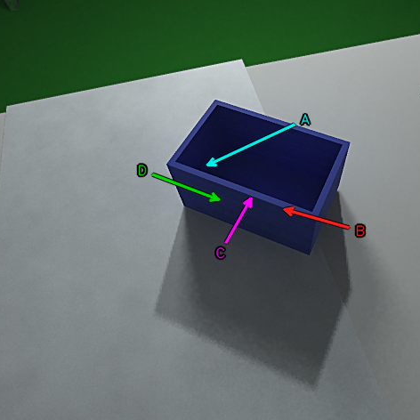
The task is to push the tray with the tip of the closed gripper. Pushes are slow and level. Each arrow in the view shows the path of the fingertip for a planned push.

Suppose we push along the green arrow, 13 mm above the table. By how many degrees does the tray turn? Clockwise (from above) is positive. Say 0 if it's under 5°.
-19
